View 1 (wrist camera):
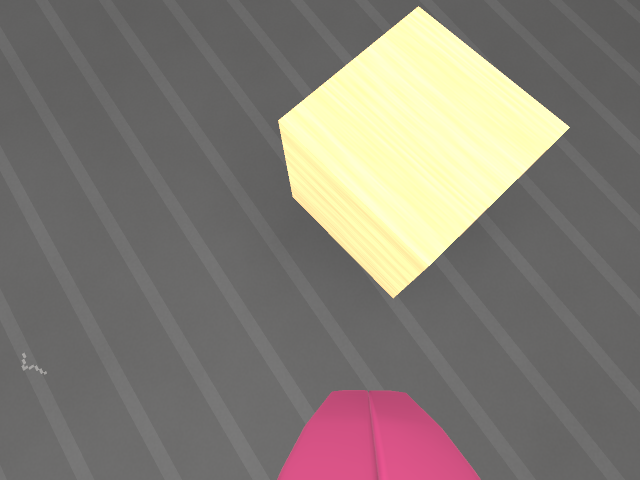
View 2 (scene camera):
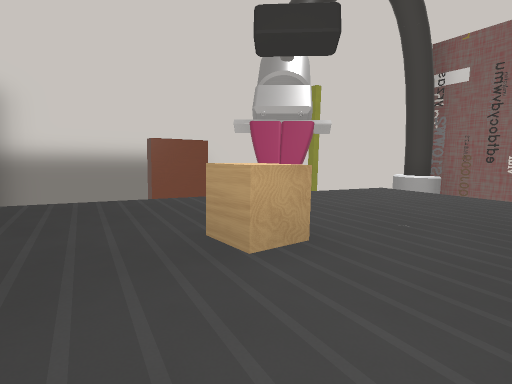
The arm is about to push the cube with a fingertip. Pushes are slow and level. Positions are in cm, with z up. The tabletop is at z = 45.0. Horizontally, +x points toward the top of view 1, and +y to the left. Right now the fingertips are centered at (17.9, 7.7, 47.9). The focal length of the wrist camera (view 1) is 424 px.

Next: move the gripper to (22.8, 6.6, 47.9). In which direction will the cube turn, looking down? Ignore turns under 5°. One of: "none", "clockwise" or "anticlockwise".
anticlockwise

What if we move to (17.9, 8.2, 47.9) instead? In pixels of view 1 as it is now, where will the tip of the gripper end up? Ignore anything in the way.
(349, 394)

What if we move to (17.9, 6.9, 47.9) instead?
(404, 395)

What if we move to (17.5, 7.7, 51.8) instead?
(398, 452)

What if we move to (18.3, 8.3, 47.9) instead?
(343, 375)
